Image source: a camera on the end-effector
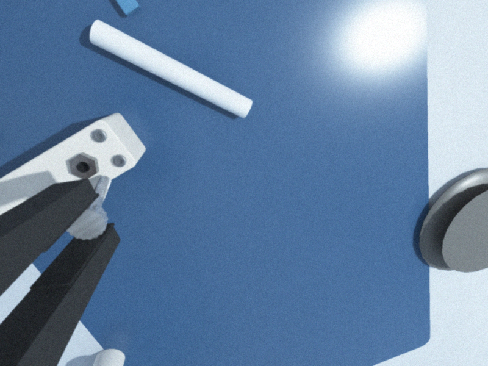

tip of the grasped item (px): (105, 180)
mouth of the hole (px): (83, 167)
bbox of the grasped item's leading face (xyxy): [99, 175, 111, 185]
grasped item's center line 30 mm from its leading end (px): (89, 216)
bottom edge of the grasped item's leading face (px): (106, 185)
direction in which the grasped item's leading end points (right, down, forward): [-0.27, -0.43, 0.86]
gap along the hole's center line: 0 mm
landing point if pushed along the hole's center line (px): (105, 180)
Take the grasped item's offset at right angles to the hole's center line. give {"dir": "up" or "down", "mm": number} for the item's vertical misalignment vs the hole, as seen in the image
{"dir": "down", "mm": 6}
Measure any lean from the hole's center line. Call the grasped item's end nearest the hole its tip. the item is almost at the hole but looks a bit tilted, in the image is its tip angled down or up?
its tip is angled up.
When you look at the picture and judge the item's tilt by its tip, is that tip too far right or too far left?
The tip is too far left.
